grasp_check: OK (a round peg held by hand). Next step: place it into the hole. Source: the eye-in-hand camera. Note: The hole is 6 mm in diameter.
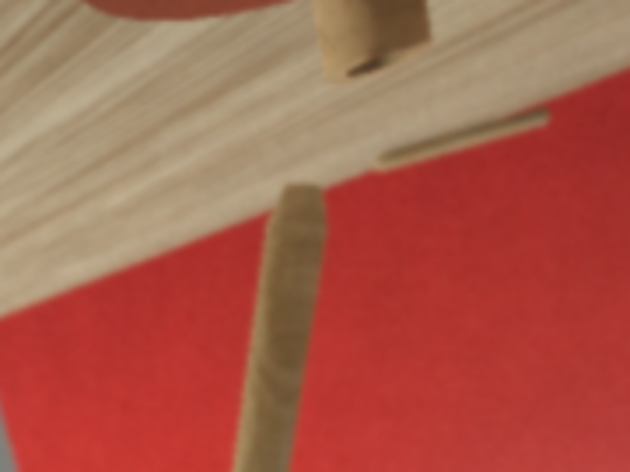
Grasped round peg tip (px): (303, 186)
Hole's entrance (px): (378, 63)
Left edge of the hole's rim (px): (345, 75)
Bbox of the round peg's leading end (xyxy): [284, 182, 322, 190]
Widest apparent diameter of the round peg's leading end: 39 px
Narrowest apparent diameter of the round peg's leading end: 7 px
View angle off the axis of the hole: 80°
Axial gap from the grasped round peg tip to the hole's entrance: 9 mm
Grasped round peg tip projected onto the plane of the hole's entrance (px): (285, 85)

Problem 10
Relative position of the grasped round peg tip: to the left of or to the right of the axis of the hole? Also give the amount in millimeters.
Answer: Left, 8 mm

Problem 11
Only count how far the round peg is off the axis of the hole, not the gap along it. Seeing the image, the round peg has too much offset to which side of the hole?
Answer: The left

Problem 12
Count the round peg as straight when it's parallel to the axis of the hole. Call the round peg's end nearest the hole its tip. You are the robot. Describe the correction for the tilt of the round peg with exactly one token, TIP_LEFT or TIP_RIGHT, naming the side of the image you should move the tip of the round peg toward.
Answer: TIP_LEFT

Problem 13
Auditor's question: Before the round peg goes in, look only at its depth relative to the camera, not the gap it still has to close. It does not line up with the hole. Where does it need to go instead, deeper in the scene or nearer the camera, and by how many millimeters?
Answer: Deeper in the scene, 5 mm

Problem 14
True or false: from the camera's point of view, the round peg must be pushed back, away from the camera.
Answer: True
